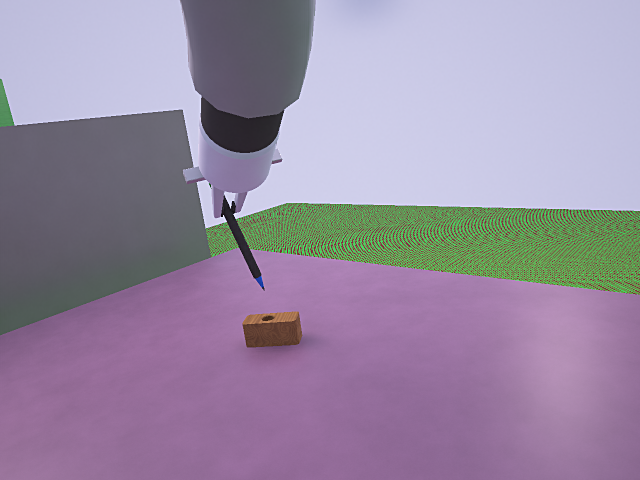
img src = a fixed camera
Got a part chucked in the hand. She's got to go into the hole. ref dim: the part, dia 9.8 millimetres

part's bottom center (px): [264, 290]
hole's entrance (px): [268, 317]
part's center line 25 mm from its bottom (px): [255, 271]
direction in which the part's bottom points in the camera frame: [0.37, 0.88, 0.29]
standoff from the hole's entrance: 35 mm
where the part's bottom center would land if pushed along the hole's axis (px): [269, 319]
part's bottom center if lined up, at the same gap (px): [263, 289]
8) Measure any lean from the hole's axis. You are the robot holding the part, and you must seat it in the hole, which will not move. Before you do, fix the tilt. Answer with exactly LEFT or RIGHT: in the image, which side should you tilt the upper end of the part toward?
RIGHT
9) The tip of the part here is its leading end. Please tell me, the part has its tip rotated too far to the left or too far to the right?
Too far to the right.
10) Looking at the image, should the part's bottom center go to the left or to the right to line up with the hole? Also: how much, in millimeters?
1 mm left
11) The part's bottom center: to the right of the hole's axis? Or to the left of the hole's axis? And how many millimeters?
1 mm right
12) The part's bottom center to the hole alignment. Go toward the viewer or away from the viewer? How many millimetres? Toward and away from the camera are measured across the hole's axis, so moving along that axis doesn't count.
Can't tell exactly from this view: probably between 1 mm away and 14 mm away. I'd look again from closer, or from another side.
